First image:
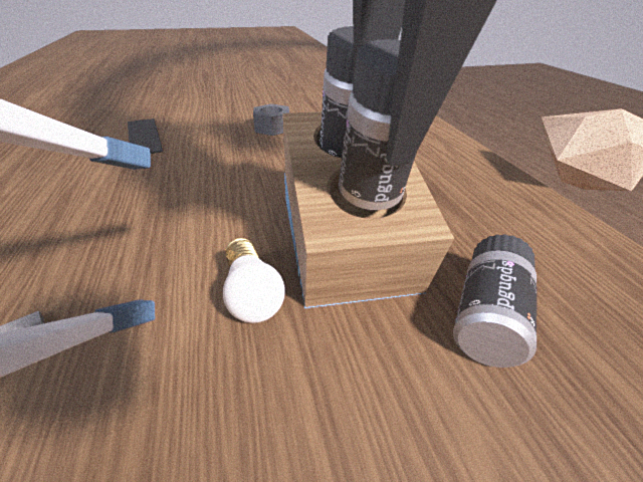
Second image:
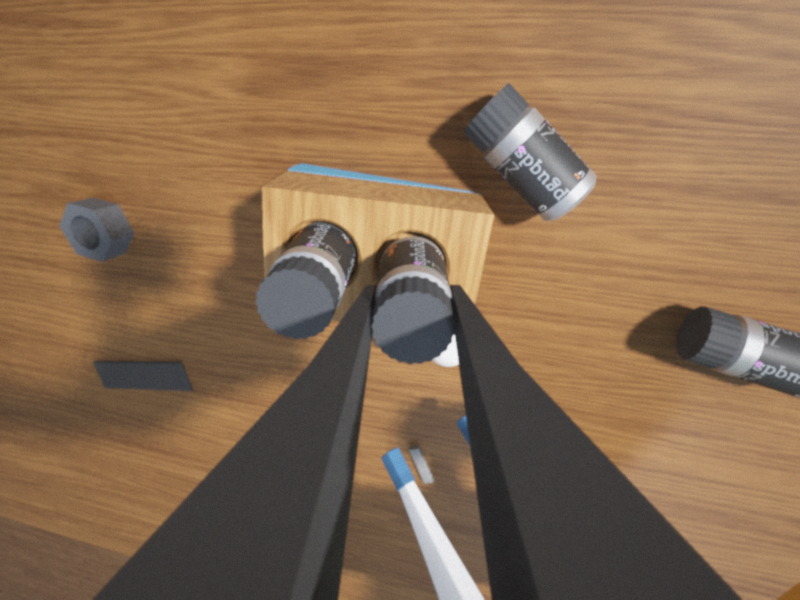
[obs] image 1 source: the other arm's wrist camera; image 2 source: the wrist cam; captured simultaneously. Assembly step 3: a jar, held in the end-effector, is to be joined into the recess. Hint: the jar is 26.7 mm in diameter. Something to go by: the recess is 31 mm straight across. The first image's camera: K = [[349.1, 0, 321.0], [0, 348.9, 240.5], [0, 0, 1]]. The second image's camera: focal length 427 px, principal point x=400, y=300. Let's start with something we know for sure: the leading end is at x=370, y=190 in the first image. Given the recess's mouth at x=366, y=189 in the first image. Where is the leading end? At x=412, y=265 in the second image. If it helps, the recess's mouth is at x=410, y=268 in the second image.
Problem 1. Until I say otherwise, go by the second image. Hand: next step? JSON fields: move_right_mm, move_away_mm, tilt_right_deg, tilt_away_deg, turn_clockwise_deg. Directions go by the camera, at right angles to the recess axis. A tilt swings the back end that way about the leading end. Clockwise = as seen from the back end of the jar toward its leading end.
{"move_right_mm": -1.0, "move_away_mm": 1.1, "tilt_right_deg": 0, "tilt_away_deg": 0, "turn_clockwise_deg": 0}
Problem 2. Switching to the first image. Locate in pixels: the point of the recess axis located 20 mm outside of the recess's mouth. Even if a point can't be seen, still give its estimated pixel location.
x=374, y=149
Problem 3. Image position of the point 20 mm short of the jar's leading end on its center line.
x=378, y=150
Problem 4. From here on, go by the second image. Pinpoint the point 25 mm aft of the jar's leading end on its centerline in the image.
x=412, y=290
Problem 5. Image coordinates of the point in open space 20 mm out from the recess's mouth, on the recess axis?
x=409, y=287
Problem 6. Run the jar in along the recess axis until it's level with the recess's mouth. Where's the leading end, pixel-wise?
x=412, y=265
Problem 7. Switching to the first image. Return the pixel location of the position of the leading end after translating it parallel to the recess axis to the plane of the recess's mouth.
x=370, y=190
